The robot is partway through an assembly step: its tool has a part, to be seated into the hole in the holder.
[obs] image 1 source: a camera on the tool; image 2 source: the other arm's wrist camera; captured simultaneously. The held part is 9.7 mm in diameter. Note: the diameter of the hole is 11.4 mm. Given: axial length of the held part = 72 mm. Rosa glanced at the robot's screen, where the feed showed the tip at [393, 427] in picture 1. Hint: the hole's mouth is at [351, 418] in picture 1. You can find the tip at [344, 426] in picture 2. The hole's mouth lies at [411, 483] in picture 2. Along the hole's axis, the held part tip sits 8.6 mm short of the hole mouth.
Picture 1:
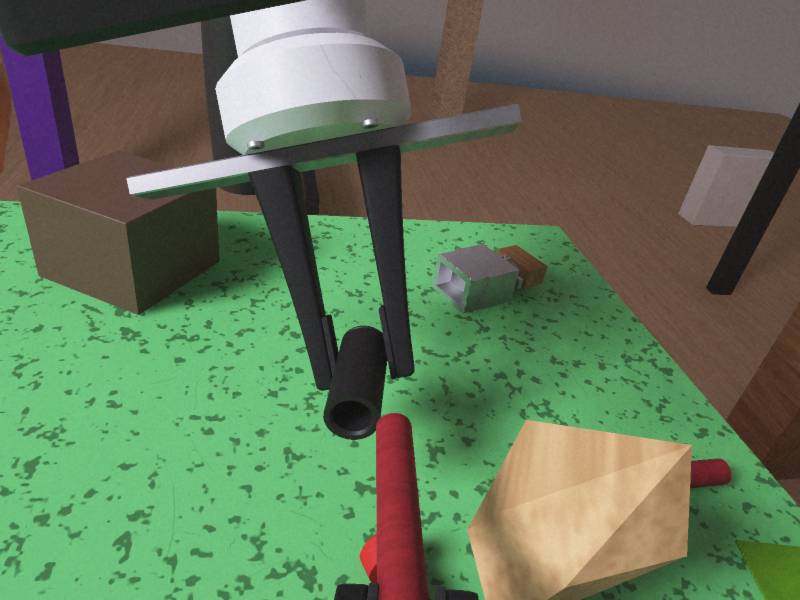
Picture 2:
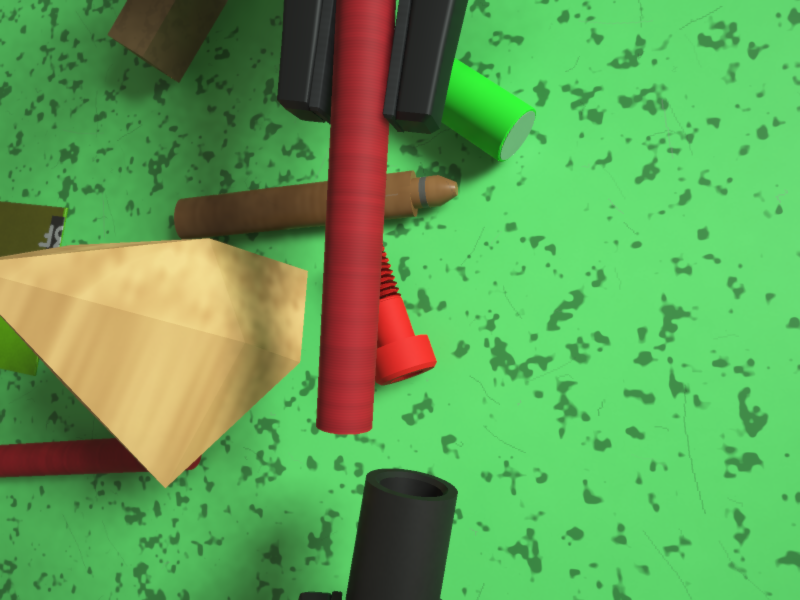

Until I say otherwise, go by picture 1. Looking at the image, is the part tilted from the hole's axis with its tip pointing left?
Yes
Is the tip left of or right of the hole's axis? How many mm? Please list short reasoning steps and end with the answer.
Tip at [393, 427], hole at [351, 418]
Gap along the axis ≈ 8.6 mm
Pushed straight in, it lands at [395, 407]
Its miss has a component of 42.0 px right
Scale that way ≈ 3.5 px/mm
Offset = 42.0 / 3.5 = 12.0 mm
Final answer: 12.0 mm right
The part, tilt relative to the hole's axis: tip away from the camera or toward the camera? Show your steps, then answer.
If it were straight, the part would be seen about 42° from end-on
It's seen about 37° from end-on
Its rear end leans 42 - 37 = 5° toward the camera, so its tip points away from the camera
Final answer: Away
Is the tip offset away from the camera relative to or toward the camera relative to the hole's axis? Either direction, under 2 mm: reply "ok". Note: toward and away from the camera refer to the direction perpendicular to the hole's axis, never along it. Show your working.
Picture 1: tip at [393, 427], hole at [351, 418]
Picture 2: tip at [344, 426], hole at [411, 483]
Let g be the gap along the axis, d the offset away from picture 1's camera, and s the offset to the right in picture 1
s ≈ 12.0 mm
In picture 1 it looks 0.5 mm out along the axis: 0.66 g + 0.75 d - 0.04 s = 0.5
In picture 2 it looks 7.3 mm out along the axis: 0.96 g + 0.28 d + 0.07 s = 7.3
Solving: g = 8.5 mm, d = -6.2 mm
Final answer: Toward
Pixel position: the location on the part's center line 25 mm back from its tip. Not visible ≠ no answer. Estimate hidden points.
[397, 493]
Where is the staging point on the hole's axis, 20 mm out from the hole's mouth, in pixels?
[342, 469]
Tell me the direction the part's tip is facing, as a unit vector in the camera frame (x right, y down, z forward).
[-0.05, -0.42, 0.90]
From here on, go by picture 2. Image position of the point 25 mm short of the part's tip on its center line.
[351, 281]
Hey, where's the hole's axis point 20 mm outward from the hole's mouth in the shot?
[430, 372]
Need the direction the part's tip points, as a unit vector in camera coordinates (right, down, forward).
[-0.06, 1.00, 0.08]
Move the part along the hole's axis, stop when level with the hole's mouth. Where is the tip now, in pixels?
[336, 475]
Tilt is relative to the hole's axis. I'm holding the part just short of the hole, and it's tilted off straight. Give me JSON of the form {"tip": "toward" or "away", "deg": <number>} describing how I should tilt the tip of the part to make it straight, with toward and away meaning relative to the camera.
{"tip": "toward", "deg": 4}
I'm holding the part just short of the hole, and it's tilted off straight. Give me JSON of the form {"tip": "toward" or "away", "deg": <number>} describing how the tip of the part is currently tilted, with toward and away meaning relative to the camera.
{"tip": "away", "deg": 4}
